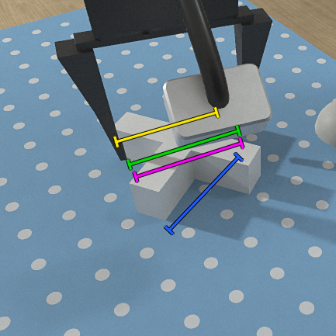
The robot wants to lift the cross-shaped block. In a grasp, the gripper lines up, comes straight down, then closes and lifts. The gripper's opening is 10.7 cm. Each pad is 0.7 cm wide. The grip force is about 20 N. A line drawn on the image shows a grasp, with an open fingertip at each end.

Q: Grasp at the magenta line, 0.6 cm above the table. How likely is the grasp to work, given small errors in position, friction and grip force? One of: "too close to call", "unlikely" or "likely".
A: likely
